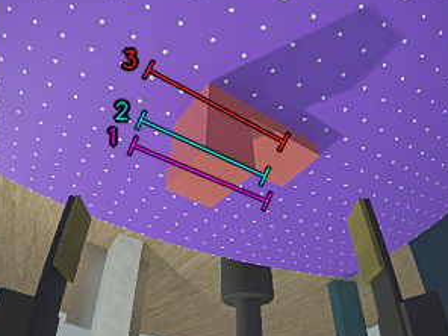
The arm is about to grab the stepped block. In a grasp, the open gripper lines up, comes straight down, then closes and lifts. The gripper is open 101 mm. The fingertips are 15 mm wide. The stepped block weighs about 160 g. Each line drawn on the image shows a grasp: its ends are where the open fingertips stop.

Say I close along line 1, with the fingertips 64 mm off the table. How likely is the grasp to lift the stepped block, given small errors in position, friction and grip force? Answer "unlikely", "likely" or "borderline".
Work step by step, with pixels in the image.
Open fingertips: [132, 145] and [267, 201]
Way in: clear.
The fingers overlap it by 3 mm from their tips.
Width at the pads: 37 mm
Once gripped, the pads press on it head-on.
Weight: about 160 g
Center of mass: [229, 146], 16 mm horizontally from the middle of where it's gripped
The pads can hold that.
Answer: likely
